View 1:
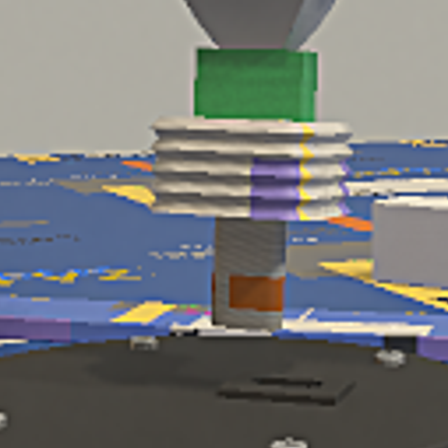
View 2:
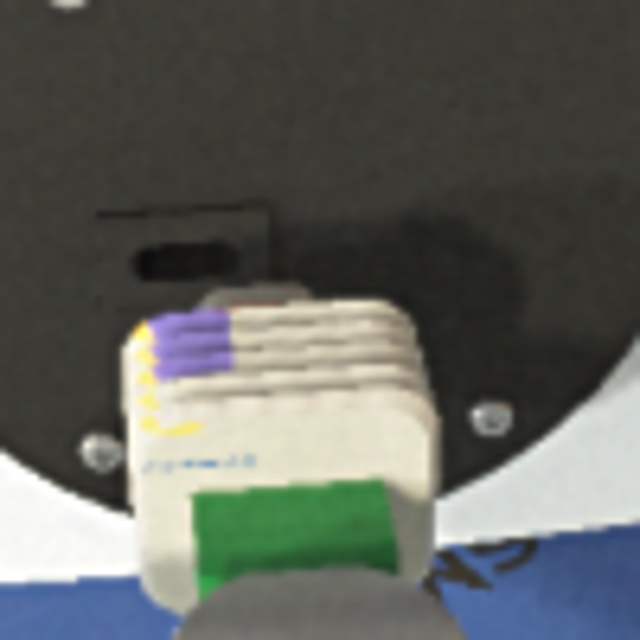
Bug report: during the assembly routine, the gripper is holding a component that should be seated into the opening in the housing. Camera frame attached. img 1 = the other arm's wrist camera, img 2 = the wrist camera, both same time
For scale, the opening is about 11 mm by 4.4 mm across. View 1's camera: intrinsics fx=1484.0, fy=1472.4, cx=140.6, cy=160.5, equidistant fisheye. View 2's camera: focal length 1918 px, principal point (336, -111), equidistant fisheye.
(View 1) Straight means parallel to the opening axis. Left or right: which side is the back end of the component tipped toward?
Right
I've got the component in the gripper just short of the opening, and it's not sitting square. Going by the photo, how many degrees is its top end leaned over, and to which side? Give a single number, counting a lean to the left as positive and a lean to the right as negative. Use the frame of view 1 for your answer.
-3°
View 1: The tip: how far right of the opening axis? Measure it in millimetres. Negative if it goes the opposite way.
-6
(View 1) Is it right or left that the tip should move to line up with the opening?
right
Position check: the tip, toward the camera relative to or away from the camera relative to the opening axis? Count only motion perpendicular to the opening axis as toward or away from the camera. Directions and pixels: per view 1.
away
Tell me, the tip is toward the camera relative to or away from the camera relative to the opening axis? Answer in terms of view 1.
away
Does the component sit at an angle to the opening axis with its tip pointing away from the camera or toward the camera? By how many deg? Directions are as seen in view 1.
3 degrees toward
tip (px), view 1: (246, 327)
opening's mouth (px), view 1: (286, 382)
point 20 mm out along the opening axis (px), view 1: (286, 245)
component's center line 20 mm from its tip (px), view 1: (252, 190)
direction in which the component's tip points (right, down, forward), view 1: [-0.04, 1.00, 0.04]
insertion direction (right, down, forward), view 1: [0.02, 1.00, 0.09]
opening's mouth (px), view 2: (186, 262)
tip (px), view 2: (256, 302)
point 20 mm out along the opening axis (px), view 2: (204, 379)
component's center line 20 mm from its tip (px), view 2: (276, 439)
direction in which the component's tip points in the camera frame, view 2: [-0.12, -0.42, 0.90]
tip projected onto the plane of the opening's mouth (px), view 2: (248, 260)
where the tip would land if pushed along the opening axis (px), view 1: (246, 379)
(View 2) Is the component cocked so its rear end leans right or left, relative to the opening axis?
left
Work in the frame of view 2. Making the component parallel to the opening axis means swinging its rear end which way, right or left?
right
